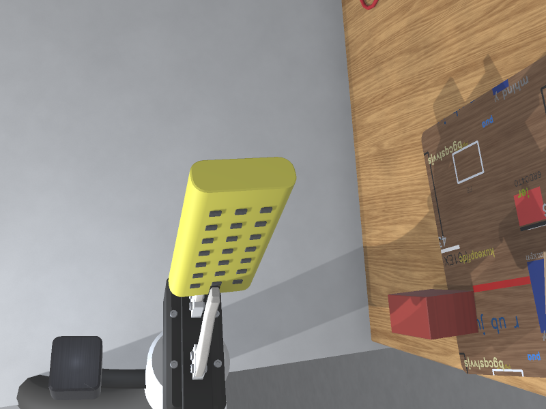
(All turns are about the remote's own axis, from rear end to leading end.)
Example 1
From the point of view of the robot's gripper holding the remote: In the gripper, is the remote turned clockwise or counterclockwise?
clockwise
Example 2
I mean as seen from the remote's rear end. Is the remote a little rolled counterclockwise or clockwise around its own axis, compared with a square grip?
clockwise
